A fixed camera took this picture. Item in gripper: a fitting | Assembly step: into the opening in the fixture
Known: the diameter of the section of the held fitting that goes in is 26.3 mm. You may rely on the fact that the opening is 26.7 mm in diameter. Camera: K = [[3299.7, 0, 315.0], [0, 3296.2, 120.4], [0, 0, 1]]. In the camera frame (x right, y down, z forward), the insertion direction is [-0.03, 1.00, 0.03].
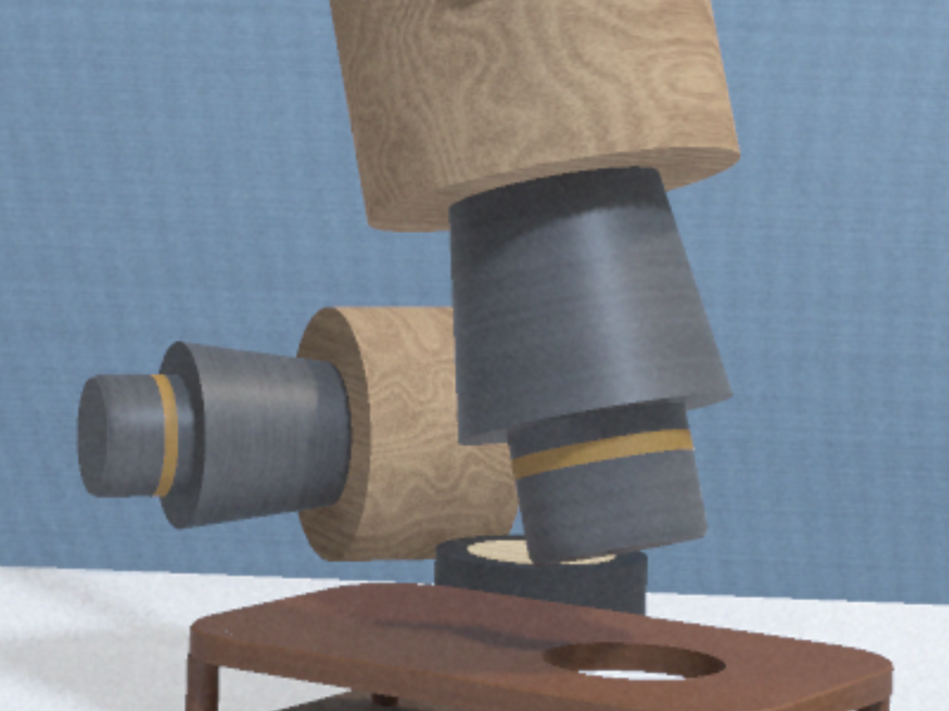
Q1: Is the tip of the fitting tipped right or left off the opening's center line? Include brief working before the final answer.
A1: Tip at (619, 551)
50 mm back along its center line: (557, 214)
If it were straight, that would be at (632, 206)
The difference has a component of 75.1 px left
At about 6.88 px/mm, that's 75.1 / 6.88 = 10.9 mm
Its upper end leans asin(10.9 / 50) = 13° that way, so its tip points right
Answer: right
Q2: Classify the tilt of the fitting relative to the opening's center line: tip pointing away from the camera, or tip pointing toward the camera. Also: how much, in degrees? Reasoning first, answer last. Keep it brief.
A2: If it were straight, the fitting would be seen about 81° from end-on
It's seen about 92° from end-on
Its upper end leans 92 - 81 = 11° away from the camera, so its tip points toward the camera
Answer: 11 degrees toward
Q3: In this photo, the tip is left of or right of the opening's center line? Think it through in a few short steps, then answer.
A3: Tip at (619, 551), opening at (633, 660)
Gap along the axis ≈ 15.6 mm
Pushed straight in, it lands at (615, 658)
Its miss has a component of 17.7 px left
Scale that way ≈ 6.95 px/mm
Offset = 17.7 / 6.95 = 2.5 mm
Answer: left
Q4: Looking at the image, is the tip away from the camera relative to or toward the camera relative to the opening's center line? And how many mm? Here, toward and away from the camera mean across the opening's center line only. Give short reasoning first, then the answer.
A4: Tip at (619, 551), opening at (633, 660)
Gap along the axis ≈ 15.6 mm
Pushed straight in, it lands at (615, 658)
Its miss has a component of 1.4 px away from the camera
Scale that way ≈ 1.32 px/mm
Offset = 1.4 / 1.32 = 1.1 mm
Answer: 1.1 mm away
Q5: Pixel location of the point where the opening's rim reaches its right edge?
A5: (726, 665)
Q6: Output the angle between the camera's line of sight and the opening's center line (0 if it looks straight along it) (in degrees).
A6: 79
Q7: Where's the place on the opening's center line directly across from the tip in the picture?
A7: (637, 553)
